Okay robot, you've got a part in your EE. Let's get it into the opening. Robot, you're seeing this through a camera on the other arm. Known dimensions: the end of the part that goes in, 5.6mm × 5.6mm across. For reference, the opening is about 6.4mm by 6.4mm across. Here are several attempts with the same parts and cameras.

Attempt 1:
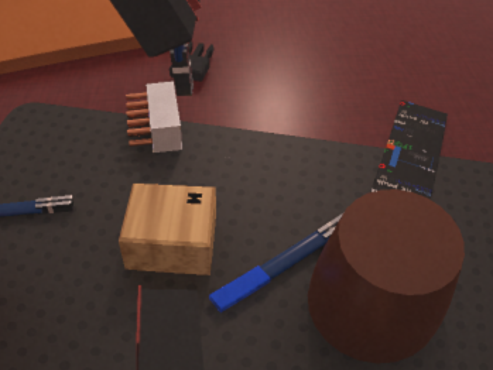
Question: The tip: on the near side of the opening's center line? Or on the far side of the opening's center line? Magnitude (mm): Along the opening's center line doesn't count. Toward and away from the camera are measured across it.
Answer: far side, 0.2 mm

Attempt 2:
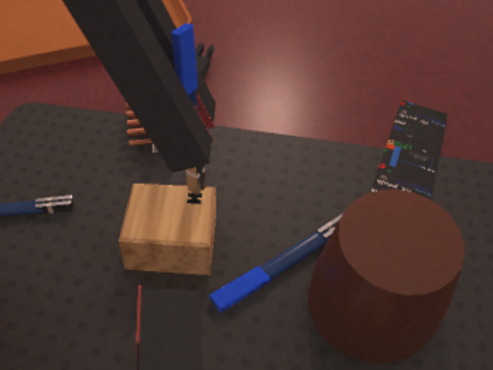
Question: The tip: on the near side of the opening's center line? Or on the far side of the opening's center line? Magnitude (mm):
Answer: far side, 2.0 mm

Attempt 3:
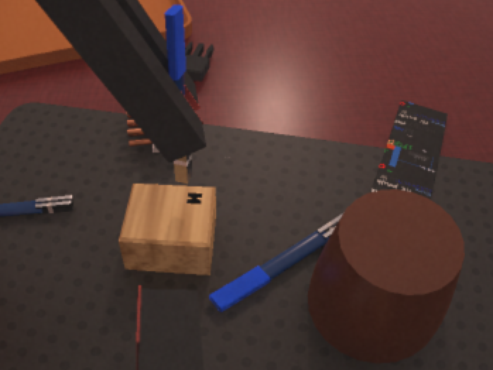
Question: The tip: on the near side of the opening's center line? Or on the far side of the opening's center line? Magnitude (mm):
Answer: far side, 2.0 mm

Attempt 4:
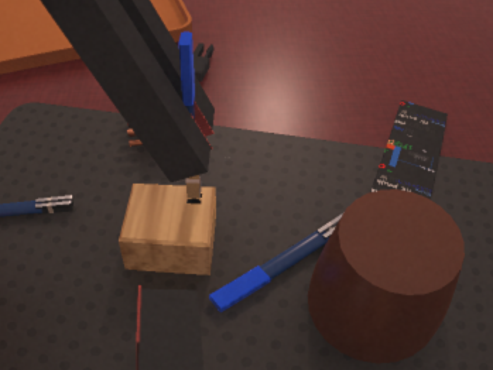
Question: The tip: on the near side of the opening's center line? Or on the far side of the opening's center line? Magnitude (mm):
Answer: 0.0 mm

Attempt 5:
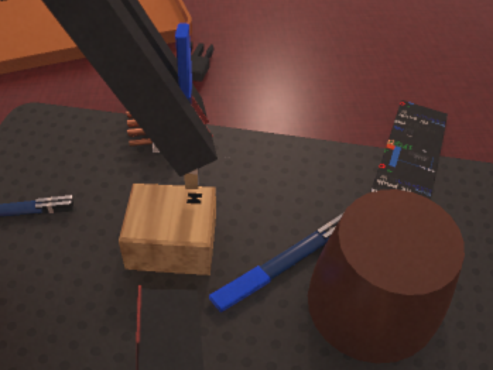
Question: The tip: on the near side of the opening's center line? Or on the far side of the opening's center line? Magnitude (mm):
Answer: far side, 1.6 mm
